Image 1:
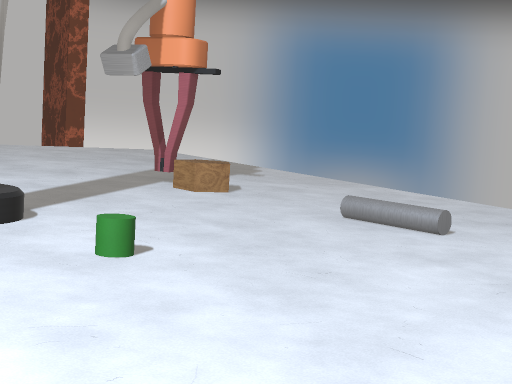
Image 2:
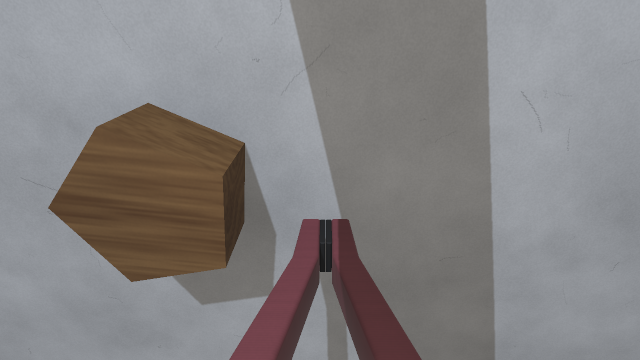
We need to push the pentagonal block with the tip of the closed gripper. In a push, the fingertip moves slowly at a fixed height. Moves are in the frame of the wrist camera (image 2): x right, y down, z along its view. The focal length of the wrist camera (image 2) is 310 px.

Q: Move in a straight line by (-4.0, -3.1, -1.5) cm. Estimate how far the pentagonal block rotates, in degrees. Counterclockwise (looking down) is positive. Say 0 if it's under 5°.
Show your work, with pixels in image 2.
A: The push goes from (325, 233) to (217, 155).
In image 2, it goes mostly left.
The center of mass is at (166, 195).
The push's line passes above the center of mass.
Pushing left, above the center of mass, turns it counterclockwise.
Answer: 27

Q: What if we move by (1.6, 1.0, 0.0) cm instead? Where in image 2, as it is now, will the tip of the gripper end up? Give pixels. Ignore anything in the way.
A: (363, 257)
